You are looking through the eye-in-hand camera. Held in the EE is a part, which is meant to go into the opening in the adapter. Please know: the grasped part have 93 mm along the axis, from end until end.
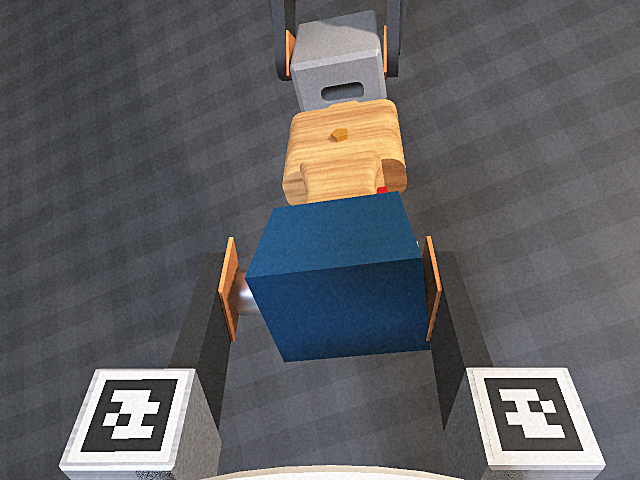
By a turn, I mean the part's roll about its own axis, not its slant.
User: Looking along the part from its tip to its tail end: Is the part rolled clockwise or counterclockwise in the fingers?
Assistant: Clockwise

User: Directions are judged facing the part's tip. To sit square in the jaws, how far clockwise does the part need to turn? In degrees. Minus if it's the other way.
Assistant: -11

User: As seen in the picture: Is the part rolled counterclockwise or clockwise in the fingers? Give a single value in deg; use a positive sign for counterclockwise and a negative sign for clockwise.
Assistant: 11
